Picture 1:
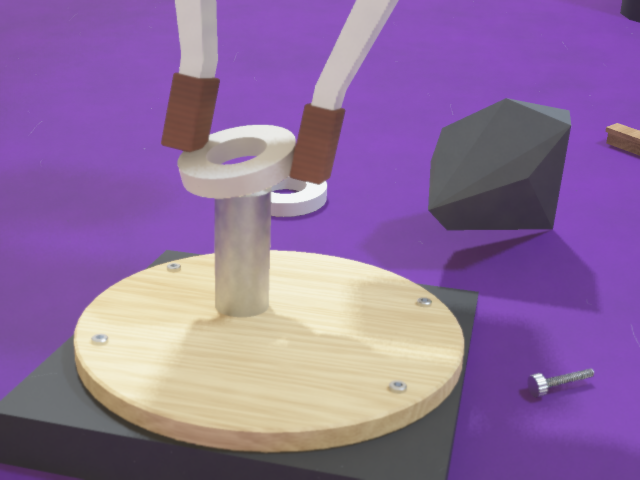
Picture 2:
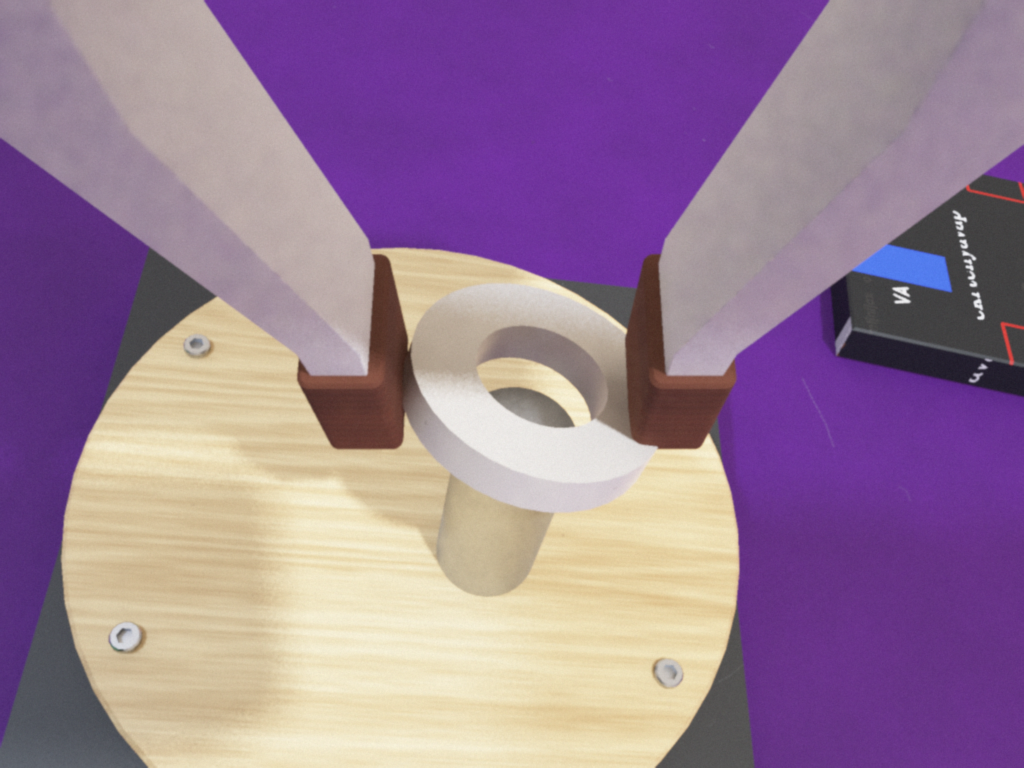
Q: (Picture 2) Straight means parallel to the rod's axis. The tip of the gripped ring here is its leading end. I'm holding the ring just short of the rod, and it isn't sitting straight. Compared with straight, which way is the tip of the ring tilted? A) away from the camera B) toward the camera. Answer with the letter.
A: B
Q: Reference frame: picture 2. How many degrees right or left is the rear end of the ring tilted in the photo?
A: 6° right.
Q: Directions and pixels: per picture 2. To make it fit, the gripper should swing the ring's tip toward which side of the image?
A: Right
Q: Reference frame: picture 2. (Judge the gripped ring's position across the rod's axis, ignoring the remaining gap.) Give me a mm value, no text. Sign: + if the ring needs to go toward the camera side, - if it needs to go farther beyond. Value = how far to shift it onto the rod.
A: 1.7
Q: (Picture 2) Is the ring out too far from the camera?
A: Yes
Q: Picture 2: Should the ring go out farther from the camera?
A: No
